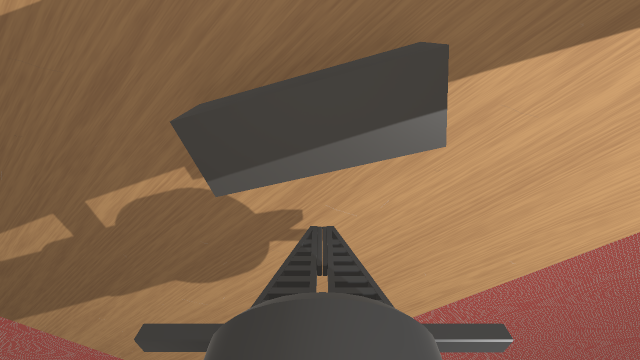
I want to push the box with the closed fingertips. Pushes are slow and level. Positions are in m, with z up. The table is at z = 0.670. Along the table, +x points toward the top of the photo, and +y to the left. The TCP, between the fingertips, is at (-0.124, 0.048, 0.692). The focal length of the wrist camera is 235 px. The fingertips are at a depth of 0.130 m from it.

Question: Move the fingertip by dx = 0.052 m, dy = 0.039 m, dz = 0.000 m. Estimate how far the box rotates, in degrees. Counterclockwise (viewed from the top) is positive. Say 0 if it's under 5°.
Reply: -25

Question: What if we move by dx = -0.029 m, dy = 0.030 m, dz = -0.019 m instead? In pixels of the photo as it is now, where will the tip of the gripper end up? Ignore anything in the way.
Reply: (279, 241)
